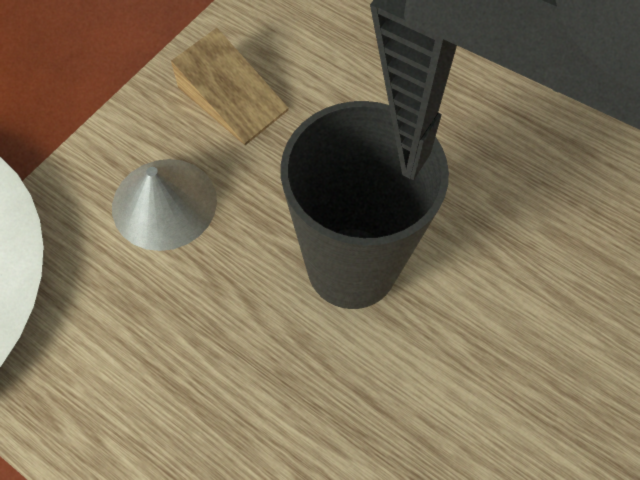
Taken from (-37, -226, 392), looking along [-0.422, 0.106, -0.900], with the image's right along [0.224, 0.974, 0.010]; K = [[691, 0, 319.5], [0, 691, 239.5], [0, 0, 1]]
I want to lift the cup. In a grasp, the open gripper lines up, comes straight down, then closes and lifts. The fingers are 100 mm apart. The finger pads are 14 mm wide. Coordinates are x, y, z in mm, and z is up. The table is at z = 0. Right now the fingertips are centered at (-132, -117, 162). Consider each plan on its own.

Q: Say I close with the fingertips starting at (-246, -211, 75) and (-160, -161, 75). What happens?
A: A finger hits the cup on the way in.

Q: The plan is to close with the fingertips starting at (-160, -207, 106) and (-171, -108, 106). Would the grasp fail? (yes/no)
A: yes

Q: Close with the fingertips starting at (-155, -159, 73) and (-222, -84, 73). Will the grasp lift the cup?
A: No

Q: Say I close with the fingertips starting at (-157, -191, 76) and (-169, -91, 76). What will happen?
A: A finger catches its edge, and pushes it aside.

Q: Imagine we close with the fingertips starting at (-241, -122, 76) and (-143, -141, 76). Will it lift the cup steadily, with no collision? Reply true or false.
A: false

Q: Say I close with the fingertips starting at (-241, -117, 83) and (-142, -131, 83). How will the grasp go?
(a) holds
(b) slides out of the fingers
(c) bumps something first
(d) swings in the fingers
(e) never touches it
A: b

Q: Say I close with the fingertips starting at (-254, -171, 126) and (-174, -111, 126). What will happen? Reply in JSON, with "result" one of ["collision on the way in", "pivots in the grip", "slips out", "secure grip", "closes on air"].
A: {"result": "closes on air"}

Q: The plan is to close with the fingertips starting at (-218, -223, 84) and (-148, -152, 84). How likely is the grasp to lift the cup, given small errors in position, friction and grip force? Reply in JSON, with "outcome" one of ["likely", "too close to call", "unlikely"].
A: {"outcome": "too close to call"}
